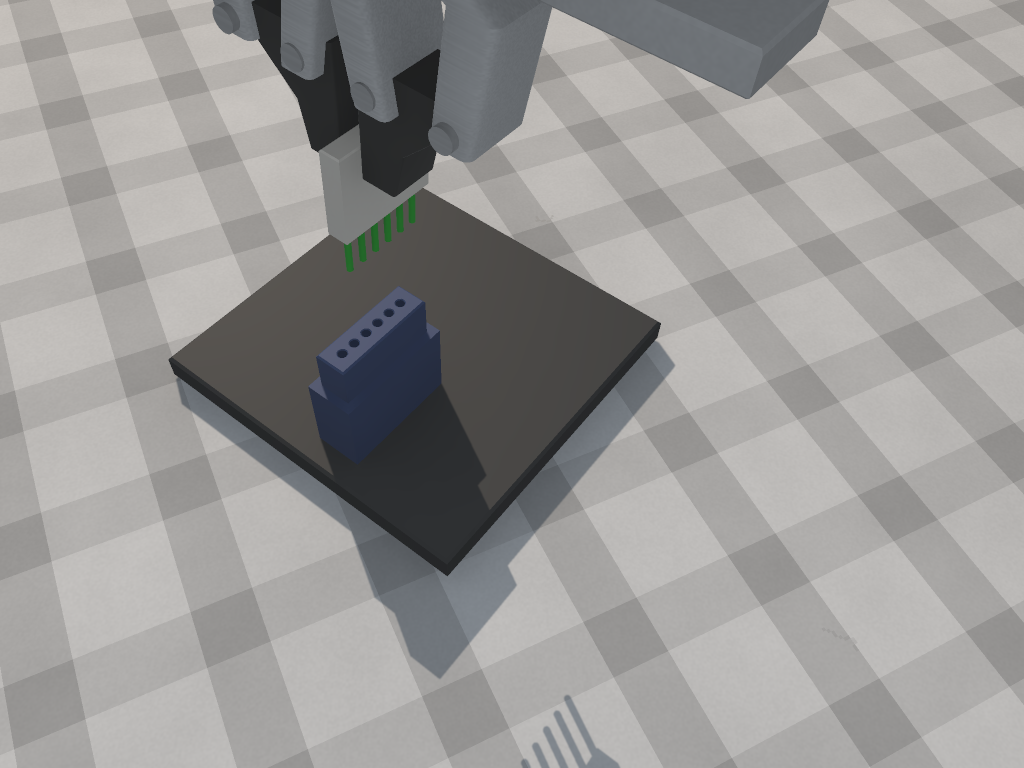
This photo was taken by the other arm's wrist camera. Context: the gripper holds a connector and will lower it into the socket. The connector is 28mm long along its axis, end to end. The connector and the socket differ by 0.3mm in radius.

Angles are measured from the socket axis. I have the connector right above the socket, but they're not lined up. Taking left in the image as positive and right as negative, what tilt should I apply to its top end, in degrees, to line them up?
2°
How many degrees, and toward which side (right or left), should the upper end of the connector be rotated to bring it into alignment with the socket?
2° to the left
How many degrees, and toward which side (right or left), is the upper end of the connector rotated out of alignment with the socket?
2° to the right
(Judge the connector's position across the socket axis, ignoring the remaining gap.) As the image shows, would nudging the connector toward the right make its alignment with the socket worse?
Yes
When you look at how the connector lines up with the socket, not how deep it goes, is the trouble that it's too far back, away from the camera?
Yes
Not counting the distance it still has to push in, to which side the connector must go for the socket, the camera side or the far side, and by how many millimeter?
To the camera side, 3 mm.
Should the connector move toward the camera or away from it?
toward
